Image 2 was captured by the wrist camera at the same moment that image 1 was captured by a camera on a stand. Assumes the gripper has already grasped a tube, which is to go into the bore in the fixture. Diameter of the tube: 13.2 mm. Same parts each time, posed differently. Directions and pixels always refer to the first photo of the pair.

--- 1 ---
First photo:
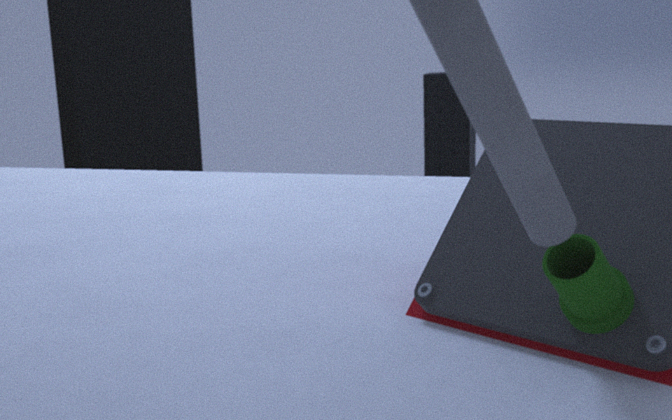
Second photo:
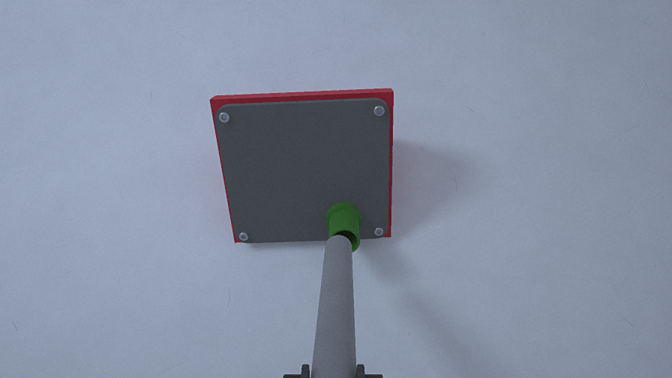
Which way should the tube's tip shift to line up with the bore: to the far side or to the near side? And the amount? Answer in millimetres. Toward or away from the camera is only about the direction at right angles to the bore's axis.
4.3 mm to the near side
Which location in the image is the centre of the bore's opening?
(570,258)
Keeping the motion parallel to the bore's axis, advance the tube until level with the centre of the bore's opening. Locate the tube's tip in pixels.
(564,247)

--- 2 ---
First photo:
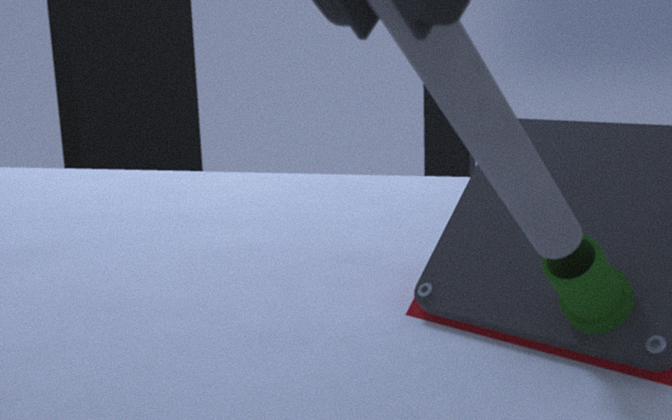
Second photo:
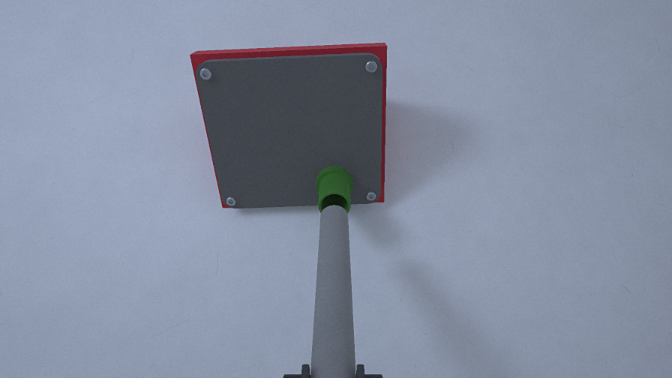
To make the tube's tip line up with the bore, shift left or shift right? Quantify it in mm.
0.0 mm
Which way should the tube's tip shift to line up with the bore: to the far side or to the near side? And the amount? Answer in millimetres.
0.0 mm
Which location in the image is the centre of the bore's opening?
(570,258)
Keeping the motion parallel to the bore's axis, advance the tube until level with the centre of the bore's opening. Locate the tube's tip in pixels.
(570,258)

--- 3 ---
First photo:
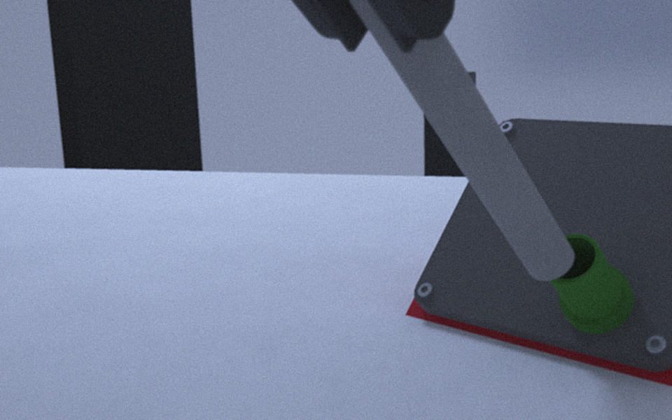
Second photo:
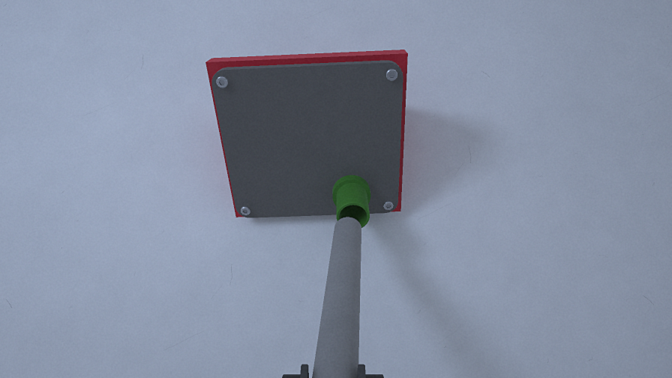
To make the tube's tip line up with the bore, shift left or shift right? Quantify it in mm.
5.0 mm right
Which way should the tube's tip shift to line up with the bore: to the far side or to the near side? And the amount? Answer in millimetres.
0.8 mm to the far side
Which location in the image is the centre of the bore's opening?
(570,258)
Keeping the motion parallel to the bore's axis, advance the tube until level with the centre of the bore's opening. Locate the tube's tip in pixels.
(555,269)

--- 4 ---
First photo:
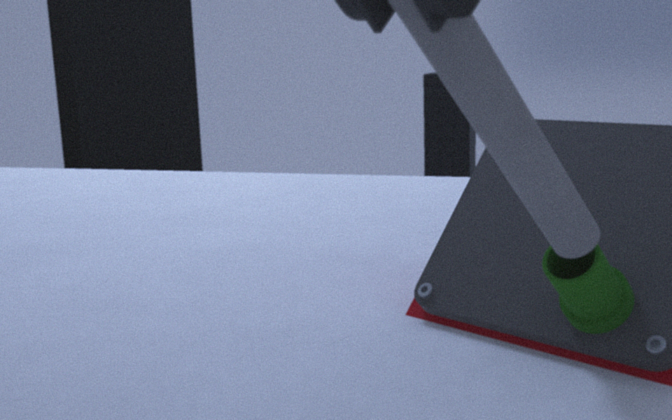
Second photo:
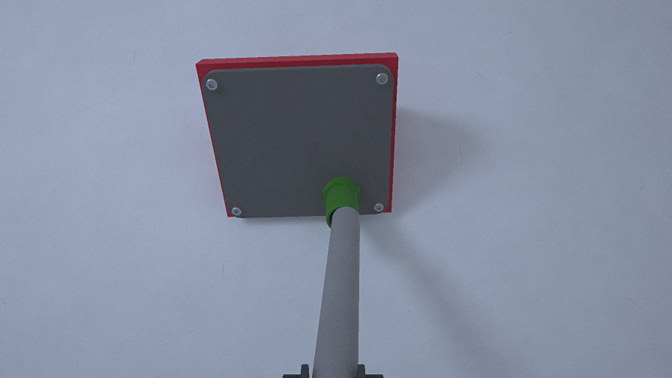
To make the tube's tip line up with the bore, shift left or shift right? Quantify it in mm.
4.0 mm left
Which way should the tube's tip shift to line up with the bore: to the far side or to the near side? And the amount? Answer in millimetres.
1.3 mm to the near side
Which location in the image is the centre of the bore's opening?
(570,258)
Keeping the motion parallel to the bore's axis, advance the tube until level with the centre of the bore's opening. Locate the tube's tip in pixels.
(581,247)

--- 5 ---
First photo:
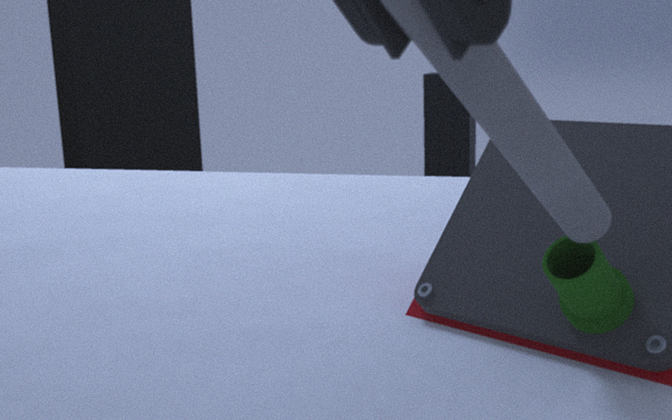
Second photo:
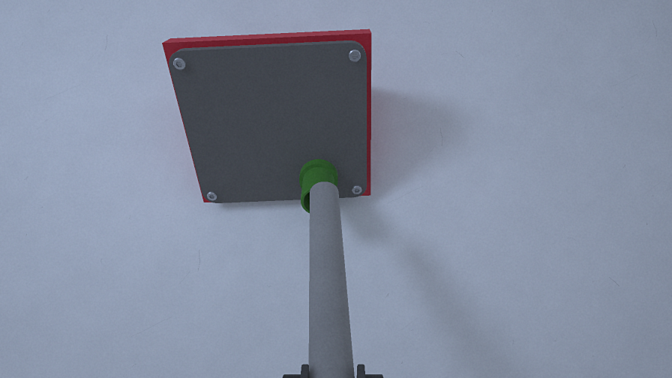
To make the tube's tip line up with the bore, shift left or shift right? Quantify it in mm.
8.8 mm left
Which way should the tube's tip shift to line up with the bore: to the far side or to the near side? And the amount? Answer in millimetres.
3.4 mm to the near side
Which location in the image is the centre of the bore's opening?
(570,258)
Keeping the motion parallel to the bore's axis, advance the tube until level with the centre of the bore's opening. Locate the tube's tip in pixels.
(594,233)
